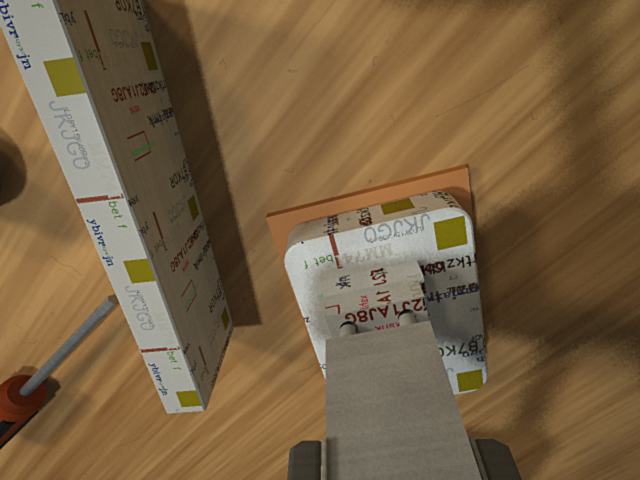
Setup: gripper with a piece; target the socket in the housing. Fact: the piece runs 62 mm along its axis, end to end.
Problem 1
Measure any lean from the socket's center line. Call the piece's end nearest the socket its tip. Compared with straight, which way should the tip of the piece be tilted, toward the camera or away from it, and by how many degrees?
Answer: Away from the camera, 6°
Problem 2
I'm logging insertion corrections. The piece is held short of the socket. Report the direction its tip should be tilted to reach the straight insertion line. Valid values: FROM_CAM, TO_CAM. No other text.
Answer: FROM_CAM
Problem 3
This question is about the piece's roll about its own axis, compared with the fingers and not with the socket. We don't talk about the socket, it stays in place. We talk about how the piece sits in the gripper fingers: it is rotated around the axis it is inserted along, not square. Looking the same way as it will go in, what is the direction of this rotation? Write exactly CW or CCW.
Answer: CCW
